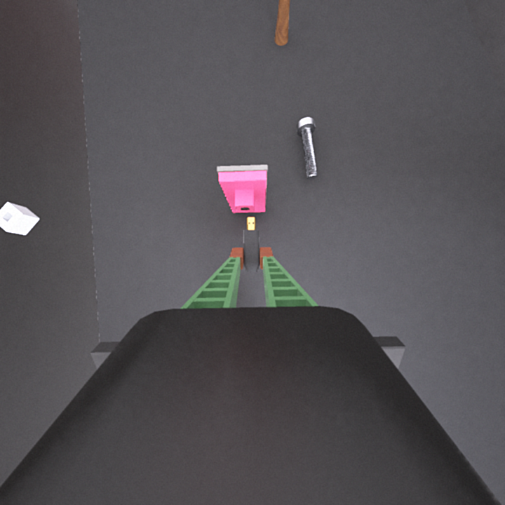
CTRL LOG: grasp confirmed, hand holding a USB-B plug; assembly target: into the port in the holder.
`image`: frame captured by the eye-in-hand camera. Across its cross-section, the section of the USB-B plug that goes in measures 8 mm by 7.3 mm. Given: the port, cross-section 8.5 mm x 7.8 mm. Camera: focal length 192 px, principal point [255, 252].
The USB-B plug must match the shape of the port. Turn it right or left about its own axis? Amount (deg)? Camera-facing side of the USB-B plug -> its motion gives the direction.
Unclear from this view: probably between 50° left and 4° right. A closer look or another angle would help.
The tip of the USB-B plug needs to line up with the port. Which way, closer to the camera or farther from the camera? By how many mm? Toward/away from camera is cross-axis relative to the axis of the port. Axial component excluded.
Unclear from this view: somewhere between 4.0 mm closer and 8.0 mm farther. I'd look again from closer, or from another side.
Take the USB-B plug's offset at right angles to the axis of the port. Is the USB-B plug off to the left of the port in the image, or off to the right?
It's off to the right.
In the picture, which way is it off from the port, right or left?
right
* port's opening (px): [245, 208]
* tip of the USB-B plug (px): [251, 218]
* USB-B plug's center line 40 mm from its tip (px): [251, 261]
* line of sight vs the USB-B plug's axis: 73°
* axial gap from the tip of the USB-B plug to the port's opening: 9.6 mm
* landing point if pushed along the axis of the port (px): [251, 208]
